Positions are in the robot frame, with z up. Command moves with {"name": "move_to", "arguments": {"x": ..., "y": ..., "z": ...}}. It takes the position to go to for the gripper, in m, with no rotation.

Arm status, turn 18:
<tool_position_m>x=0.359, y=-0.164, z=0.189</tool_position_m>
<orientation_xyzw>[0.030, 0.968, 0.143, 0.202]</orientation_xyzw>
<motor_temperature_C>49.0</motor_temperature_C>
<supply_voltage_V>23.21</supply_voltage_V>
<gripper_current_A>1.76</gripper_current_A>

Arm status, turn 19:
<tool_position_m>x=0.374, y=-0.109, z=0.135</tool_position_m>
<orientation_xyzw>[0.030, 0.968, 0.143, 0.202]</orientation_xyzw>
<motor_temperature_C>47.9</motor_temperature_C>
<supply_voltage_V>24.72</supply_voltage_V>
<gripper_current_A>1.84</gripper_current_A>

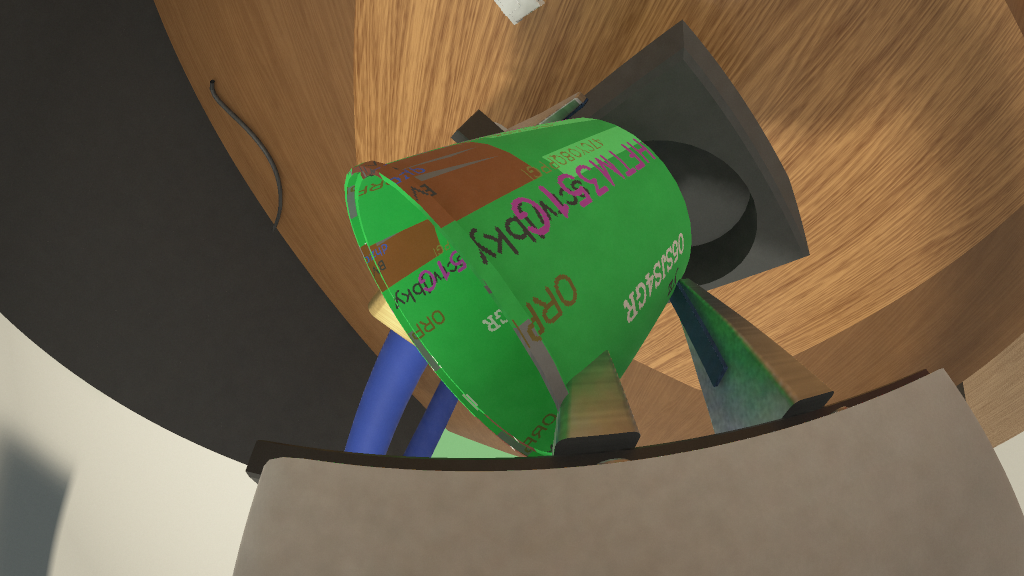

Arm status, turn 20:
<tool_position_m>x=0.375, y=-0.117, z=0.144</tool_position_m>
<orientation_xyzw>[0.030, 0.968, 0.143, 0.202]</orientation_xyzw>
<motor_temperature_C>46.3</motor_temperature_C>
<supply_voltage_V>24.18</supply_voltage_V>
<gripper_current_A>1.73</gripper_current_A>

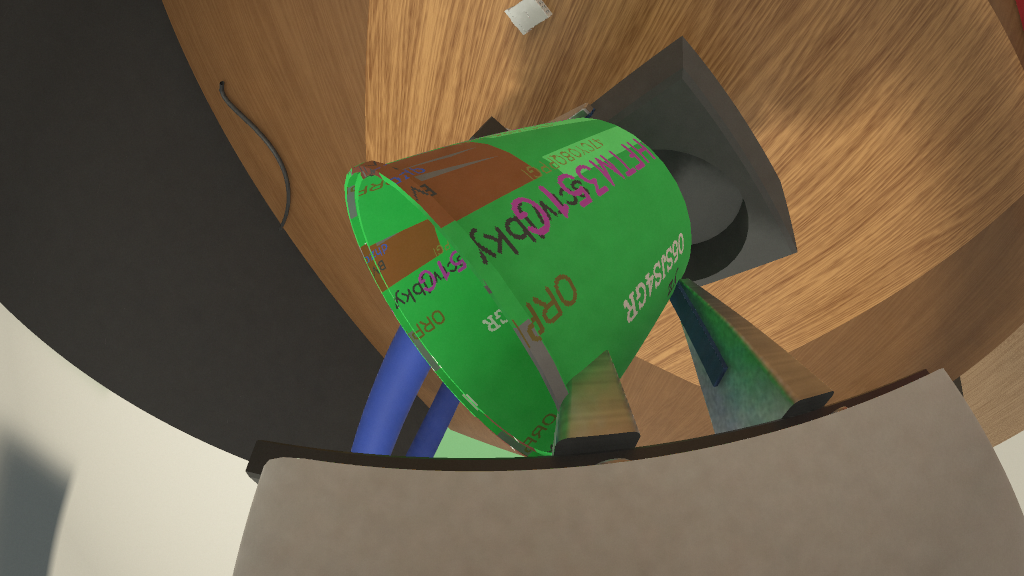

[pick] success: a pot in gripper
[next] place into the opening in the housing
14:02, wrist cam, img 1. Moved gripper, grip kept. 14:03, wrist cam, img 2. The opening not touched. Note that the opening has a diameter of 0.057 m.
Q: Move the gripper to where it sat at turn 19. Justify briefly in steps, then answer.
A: Now at x=0.375, y=-0.117, z=0.144
Move by x=-0.001, y=0.008, z=-0.009
x: 0.375 - 0.001 = 0.374
y: -0.117 + 0.008 = -0.109
z: 0.144 - 0.009 = 0.135
Answer: {"name": "move_to", "arguments": {"x": 0.374, "y": -0.109, "z": 0.135}}

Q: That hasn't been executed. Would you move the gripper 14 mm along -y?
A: {"name": "move_to", "arguments": {"x": 0.375, "y": -0.131, "z": 0.144}}
